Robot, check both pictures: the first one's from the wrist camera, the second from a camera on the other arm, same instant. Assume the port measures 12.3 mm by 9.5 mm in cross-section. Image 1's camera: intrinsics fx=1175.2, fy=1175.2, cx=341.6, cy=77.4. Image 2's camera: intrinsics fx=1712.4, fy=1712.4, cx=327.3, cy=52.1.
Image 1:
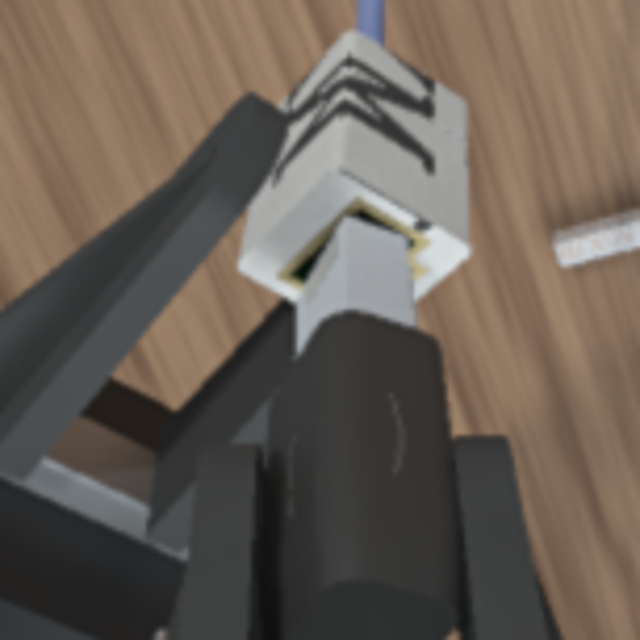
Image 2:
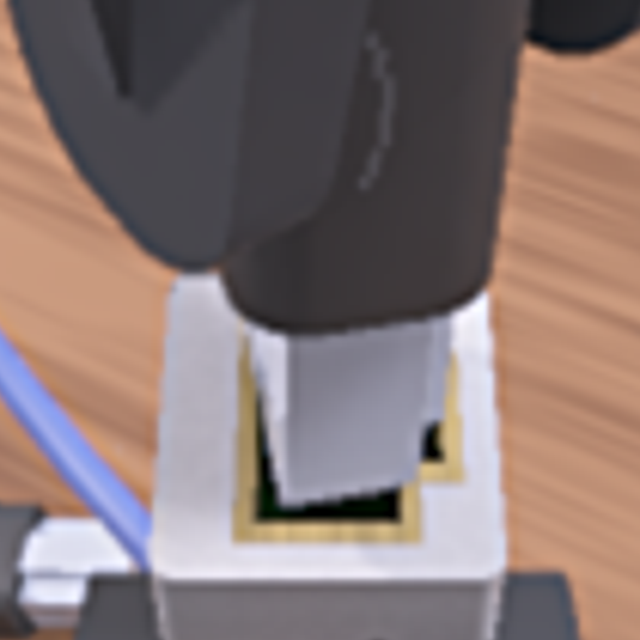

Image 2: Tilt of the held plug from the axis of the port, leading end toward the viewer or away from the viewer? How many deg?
Toward, 6 deg

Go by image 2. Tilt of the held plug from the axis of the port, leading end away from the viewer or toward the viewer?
Toward

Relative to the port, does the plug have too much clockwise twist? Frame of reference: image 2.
No.

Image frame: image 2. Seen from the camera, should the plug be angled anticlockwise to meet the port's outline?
No

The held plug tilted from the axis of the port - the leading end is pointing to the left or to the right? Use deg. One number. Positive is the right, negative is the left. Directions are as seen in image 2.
-1
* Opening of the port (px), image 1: (352, 259)
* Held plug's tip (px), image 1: (351, 266)
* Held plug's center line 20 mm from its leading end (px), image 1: (355, 423)
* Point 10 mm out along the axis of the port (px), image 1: (345, 334)
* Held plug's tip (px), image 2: (325, 400)
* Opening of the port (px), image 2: (327, 414)
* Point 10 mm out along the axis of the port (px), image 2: (327, 303)
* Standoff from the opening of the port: 1 mm
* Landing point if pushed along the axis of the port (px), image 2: (326, 412)
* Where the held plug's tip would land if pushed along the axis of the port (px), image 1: (352, 257)

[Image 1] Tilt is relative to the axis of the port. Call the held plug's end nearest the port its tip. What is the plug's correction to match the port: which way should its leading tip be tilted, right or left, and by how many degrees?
Right, 4 degrees
